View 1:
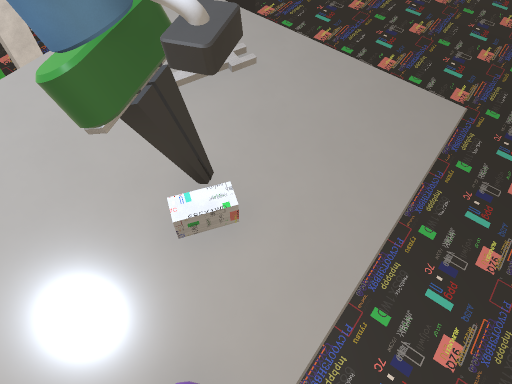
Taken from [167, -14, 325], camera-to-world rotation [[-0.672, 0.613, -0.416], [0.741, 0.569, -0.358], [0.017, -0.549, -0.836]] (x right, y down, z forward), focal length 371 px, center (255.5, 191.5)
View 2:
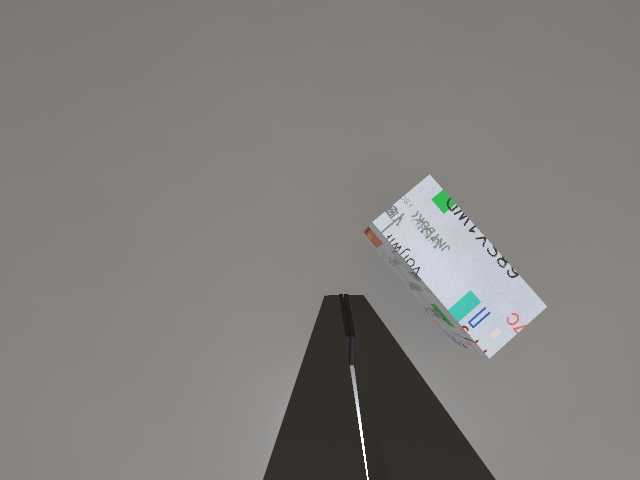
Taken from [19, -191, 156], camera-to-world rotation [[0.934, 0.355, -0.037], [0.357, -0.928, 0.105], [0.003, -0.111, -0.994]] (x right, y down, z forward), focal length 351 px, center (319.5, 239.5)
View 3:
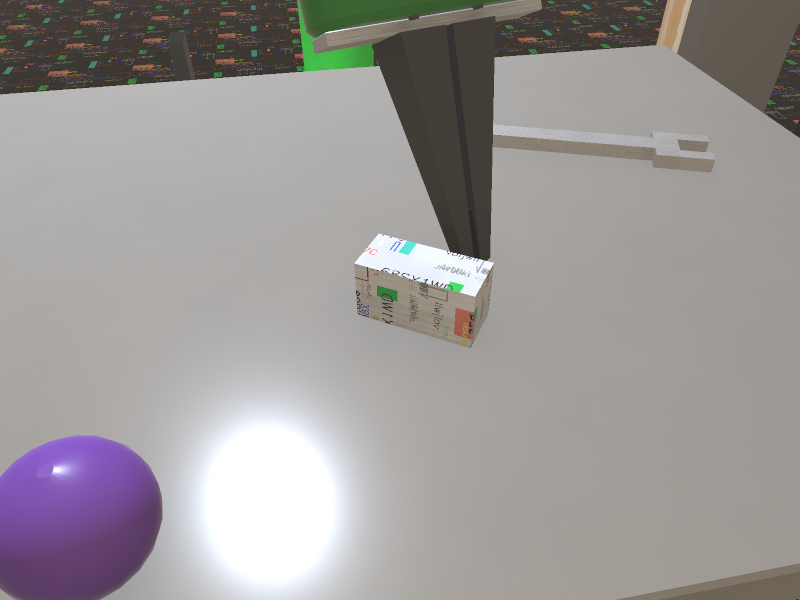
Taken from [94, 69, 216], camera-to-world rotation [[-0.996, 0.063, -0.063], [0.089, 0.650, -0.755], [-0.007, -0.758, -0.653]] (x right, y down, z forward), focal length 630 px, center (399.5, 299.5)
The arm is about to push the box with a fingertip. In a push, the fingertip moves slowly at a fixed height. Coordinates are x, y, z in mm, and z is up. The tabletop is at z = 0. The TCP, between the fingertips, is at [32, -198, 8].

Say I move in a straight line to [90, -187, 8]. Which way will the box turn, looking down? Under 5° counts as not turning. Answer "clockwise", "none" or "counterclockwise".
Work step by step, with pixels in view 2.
The push goes from [343, 305] to [485, 332].
In view 2, it goes mostly right.
The center of mass is at [442, 265]. Projected to the push's height, it's at [435, 266].
The push's line passes below the center of mass.
Pushing right, below the center of mass, turns it counterclockwise.
Answer: counterclockwise

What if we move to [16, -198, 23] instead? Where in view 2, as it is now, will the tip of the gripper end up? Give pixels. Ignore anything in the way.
[304, 292]

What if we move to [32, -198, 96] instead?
[379, 345]
